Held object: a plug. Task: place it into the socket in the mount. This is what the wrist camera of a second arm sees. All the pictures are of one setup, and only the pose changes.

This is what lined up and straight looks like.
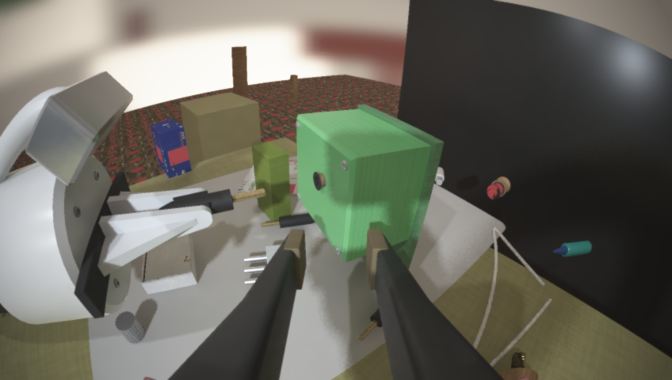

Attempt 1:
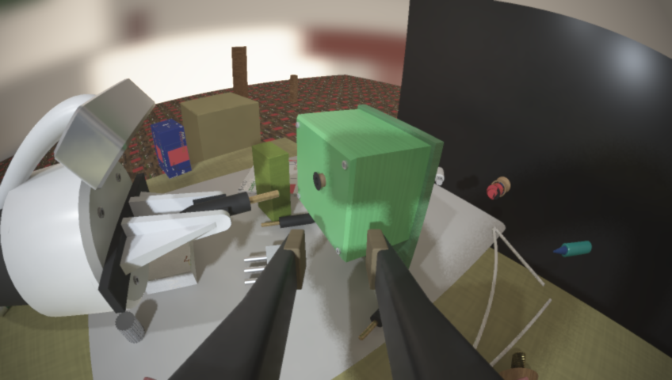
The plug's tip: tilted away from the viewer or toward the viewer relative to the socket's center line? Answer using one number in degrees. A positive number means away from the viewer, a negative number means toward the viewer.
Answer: +3
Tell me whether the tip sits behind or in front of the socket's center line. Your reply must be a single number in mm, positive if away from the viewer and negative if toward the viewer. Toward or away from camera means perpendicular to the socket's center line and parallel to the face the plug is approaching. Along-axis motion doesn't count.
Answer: +9
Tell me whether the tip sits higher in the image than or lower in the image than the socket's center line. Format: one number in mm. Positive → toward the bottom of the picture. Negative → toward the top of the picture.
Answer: +2
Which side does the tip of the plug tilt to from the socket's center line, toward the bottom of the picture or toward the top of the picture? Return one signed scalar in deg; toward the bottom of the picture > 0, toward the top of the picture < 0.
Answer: -2
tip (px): (278, 193)
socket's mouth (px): (316, 181)
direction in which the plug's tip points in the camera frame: [0.86, -0.23, 0.46]

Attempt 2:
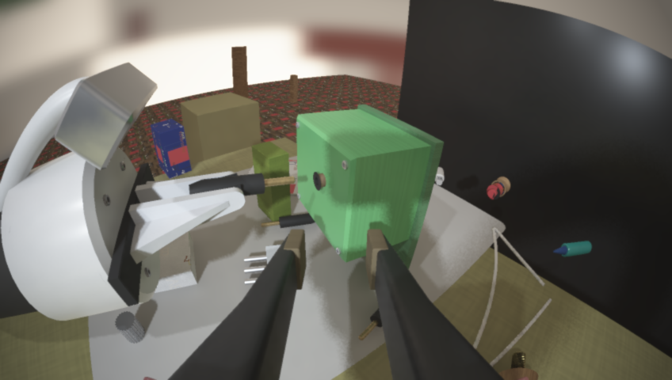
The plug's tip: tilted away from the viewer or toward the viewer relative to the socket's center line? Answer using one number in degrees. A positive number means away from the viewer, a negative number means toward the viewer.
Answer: +4
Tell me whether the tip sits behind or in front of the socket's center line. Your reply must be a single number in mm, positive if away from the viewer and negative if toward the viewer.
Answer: +1
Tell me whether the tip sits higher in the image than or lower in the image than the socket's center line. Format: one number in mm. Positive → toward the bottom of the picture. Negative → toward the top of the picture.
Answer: -3
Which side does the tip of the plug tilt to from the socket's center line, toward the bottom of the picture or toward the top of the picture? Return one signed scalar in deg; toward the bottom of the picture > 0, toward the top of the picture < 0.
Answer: +5
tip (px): (294, 179)
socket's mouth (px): (316, 181)
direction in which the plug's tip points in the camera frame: [0.87, -0.12, 0.49]

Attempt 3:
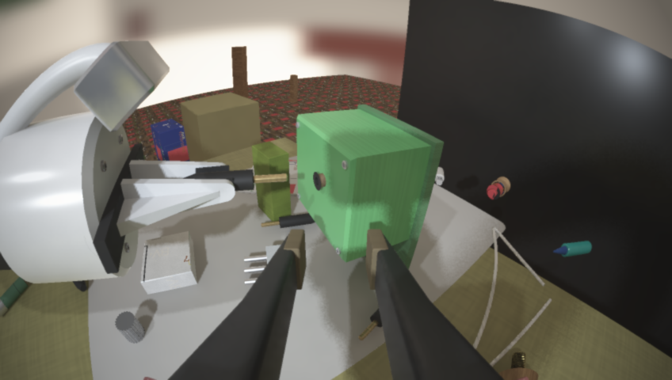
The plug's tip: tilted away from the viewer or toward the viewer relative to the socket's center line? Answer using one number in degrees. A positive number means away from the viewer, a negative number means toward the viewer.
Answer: -12
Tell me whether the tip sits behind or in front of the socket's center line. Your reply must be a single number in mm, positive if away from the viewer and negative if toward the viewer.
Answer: -3
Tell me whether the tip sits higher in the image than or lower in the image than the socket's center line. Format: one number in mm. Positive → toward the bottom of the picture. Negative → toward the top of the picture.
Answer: -5
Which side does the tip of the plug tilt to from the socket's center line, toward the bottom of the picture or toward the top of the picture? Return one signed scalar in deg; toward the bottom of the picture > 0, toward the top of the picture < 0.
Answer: +8
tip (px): (287, 177)
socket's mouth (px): (316, 181)
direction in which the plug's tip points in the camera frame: [0.97, -0.06, 0.22]

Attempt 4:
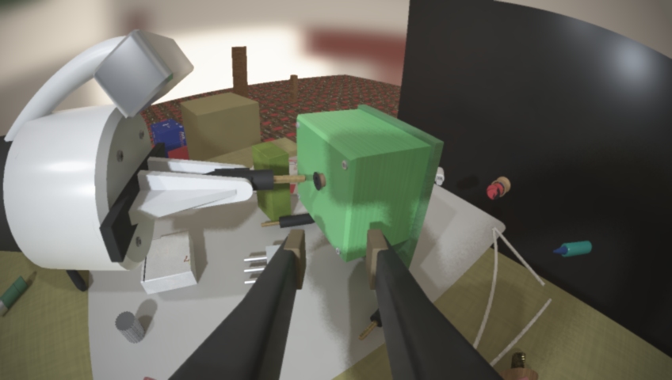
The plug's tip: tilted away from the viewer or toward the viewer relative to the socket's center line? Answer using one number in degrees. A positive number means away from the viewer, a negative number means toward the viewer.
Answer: -2
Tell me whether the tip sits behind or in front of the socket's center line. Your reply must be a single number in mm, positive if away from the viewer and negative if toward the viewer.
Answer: -1
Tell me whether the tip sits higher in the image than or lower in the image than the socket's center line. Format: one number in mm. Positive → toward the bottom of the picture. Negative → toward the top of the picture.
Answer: -3
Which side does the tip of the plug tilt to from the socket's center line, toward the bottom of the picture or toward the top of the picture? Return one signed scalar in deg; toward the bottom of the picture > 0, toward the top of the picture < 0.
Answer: +9
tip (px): (305, 178)
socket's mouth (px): (316, 181)
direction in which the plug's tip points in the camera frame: [0.92, -0.04, 0.38]
